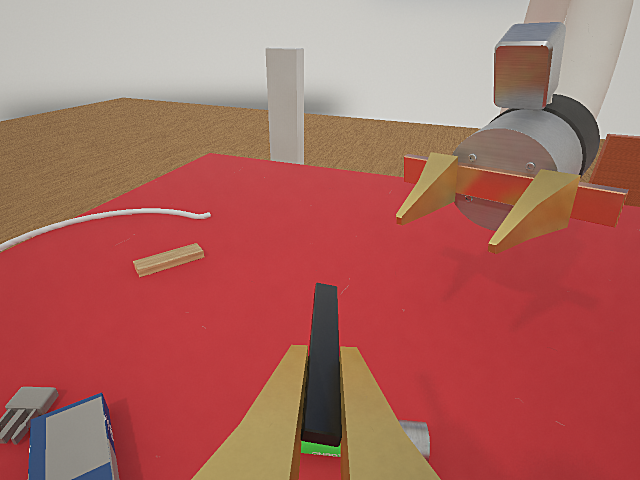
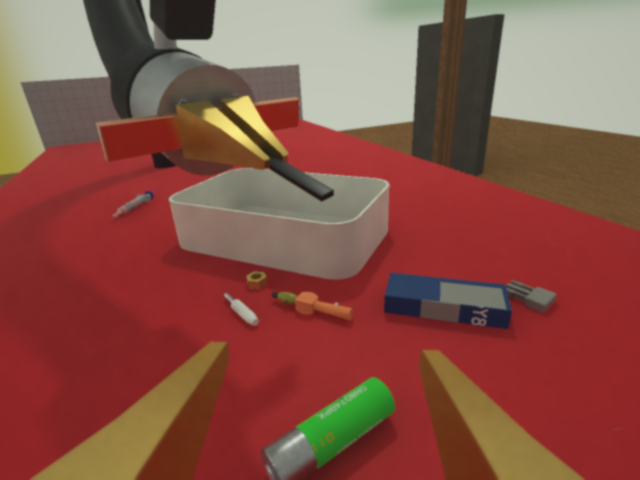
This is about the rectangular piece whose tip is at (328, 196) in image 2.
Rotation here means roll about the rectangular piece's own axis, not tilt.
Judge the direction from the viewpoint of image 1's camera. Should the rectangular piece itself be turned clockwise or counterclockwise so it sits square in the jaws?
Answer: counterclockwise

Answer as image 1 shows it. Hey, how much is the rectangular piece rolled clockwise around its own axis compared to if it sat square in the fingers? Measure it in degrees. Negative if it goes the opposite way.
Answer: 10
